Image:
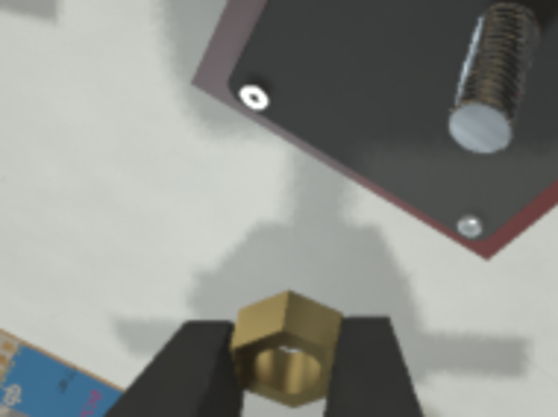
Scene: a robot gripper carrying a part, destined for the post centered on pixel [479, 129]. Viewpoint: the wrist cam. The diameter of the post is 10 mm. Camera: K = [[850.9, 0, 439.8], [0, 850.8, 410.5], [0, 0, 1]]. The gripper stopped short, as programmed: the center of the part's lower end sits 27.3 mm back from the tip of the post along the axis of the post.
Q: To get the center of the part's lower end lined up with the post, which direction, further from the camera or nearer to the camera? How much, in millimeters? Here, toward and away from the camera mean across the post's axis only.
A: 27 mm nearer

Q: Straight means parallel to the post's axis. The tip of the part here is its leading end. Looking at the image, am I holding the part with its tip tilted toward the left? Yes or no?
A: Yes

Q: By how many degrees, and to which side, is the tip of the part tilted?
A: 9° to the left

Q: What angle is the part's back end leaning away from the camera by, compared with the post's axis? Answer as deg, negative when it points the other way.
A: -12

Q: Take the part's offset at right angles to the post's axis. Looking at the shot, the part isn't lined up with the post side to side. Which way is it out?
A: Left

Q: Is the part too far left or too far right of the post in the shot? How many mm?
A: Left, 17 mm
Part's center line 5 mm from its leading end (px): (290, 354)
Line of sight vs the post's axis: 44°
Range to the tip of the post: 13.2 cm
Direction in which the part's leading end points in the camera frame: [0.01, -0.79, 0.61]
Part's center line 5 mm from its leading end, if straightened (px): (284, 356)
